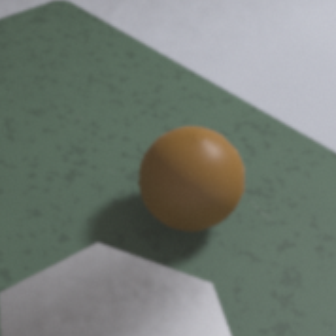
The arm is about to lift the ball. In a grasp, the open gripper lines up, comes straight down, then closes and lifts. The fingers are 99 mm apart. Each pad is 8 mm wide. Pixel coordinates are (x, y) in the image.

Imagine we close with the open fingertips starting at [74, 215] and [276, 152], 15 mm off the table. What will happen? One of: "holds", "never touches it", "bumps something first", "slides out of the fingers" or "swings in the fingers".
holds
